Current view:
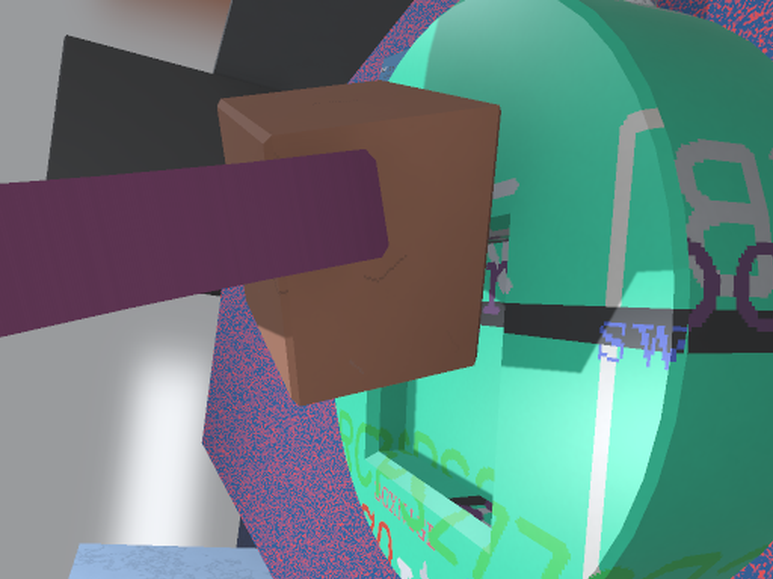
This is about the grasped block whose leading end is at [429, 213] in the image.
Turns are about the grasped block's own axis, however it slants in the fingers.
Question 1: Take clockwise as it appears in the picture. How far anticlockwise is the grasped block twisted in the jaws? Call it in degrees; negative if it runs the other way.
-22.8
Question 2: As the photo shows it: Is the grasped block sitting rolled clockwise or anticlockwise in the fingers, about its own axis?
Clockwise
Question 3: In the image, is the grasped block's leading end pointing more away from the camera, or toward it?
Away
